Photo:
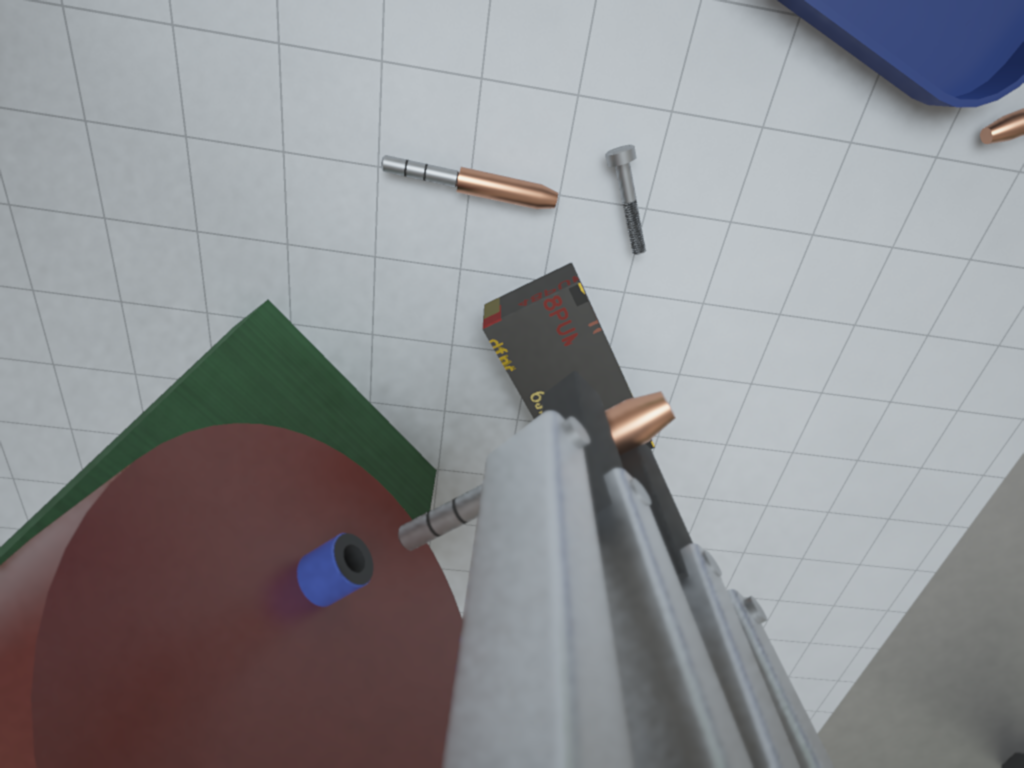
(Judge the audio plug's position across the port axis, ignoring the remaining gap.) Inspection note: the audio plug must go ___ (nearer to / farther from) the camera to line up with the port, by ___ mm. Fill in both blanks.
Nearer to, 4.9 mm

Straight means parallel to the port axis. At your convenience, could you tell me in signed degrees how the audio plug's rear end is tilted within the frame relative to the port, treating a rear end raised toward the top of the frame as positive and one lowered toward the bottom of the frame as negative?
-2°

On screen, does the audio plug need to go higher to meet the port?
Yes

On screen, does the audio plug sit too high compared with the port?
No
